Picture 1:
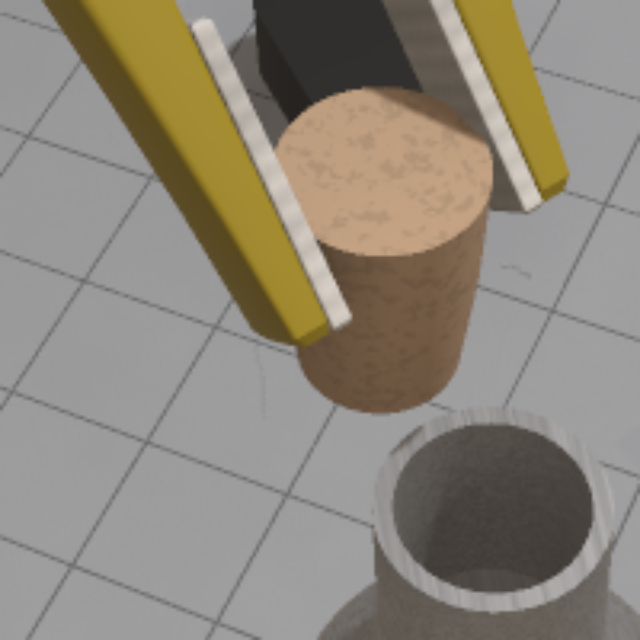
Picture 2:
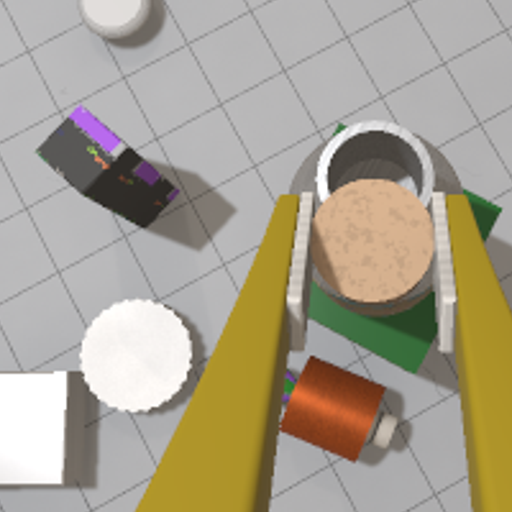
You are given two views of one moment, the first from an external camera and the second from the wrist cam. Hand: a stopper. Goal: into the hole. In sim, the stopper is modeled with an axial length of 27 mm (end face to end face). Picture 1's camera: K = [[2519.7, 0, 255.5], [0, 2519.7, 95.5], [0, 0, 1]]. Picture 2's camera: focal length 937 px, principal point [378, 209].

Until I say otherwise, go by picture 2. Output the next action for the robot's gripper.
Move the stopper 17.6 mm up in the image. Then slide it straight in.
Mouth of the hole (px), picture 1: [492, 506]
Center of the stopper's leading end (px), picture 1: [378, 345]
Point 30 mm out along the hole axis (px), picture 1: [495, 316]
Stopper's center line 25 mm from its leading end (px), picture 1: [382, 183]
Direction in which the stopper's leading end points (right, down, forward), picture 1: [0.02, 0.66, 0.75]
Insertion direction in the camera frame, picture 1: [0.06, 0.67, 0.74]
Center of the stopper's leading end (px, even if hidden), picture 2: [376, 262]
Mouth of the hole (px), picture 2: [375, 177]
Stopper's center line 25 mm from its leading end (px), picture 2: [372, 241]
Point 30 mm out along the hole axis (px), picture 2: [374, 143]
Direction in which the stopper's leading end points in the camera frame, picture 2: [0.02, 0.19, 0.98]
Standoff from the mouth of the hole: 7.2 mm
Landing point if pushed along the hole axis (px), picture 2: [376, 266]
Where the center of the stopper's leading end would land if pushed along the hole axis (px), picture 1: [380, 389]
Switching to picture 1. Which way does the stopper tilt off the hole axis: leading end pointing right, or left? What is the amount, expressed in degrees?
Left, 2 deg
